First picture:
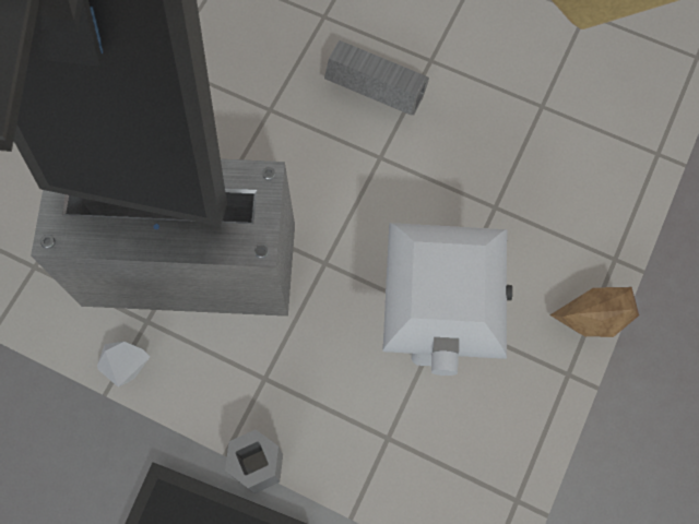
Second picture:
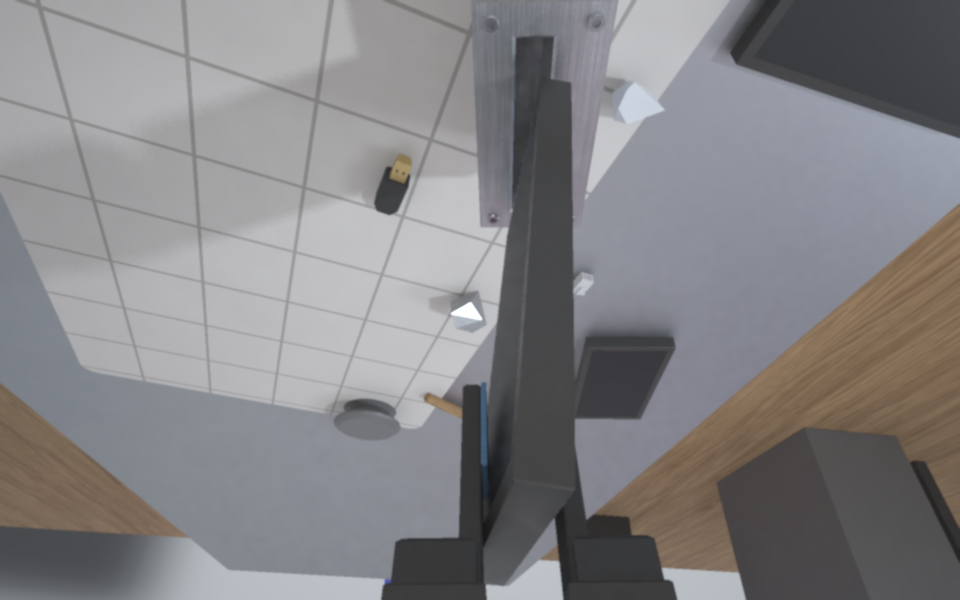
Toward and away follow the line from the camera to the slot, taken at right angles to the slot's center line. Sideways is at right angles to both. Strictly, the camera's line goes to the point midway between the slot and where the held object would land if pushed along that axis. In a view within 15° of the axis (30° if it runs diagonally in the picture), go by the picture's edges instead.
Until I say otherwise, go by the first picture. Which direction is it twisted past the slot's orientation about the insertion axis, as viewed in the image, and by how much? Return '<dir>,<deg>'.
clockwise,8.6

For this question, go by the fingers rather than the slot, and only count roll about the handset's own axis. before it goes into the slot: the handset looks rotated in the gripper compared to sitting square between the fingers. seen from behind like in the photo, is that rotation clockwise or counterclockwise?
clockwise

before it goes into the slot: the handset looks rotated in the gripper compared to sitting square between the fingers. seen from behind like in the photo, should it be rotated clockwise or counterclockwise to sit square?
counterclockwise

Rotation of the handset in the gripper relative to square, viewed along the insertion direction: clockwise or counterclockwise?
Clockwise

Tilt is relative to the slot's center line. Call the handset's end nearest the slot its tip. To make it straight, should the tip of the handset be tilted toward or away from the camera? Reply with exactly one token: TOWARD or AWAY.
AWAY

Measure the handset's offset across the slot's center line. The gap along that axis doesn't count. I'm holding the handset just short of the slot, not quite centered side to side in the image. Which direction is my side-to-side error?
Leftward.

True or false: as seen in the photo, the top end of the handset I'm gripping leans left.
False

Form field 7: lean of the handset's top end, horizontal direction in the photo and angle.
Right, 5.2°

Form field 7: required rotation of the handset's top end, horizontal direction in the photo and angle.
Left, 5.2°
